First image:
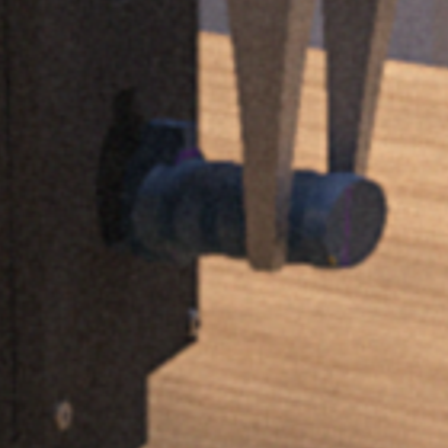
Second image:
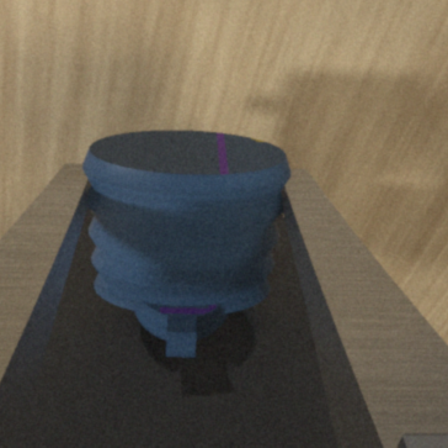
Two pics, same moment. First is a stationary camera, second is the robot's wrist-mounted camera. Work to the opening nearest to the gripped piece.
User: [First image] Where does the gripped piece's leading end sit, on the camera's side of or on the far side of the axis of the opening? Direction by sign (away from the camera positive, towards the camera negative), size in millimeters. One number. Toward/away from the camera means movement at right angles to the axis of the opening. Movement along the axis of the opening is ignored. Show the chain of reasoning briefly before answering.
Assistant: The first image: leading end at (144, 200), opening at (124, 181)
The second image: leading end at (182, 302), opening at (199, 322)
Let g be the gap along the axis, d the offset away from the first image's camera, and s the offset downward in the first image
s ≈ 3.4 mm
In the first image it looks 4.2 mm out along the axis: 0.93 g + 0.36 d = 4.2
In the second image it looks -4.9 mm across the axis (right is positive): -1.0 d + 0.09 s = -4.9
Solving: g = 2.5 mm, d = 5.2 mm
Final answer: 5.2
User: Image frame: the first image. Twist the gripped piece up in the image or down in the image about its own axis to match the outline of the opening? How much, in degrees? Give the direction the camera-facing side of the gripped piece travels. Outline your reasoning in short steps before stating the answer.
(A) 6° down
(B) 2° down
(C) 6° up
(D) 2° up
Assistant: Across its leading end, its midline runs from (142, 266) to (146, 133)
Matched to the opening, that would run from (145, 264) to (143, 134)
So it's rolled about 6° up in the image
Final answer: A
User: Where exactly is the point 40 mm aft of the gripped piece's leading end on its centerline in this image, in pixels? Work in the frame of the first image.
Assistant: (332, 220)
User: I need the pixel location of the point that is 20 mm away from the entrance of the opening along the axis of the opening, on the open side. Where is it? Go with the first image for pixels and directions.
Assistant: (219, 191)
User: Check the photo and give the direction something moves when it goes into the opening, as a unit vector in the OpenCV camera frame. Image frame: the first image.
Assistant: [-0.99, -0.12, 0.11]
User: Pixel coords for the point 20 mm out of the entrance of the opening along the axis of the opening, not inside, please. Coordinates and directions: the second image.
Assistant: (202, 264)
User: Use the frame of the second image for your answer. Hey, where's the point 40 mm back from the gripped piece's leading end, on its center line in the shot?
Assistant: (187, 172)
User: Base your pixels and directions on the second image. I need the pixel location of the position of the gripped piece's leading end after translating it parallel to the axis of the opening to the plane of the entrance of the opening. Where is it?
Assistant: (181, 309)
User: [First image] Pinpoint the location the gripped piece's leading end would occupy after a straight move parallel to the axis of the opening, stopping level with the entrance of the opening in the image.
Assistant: (132, 198)
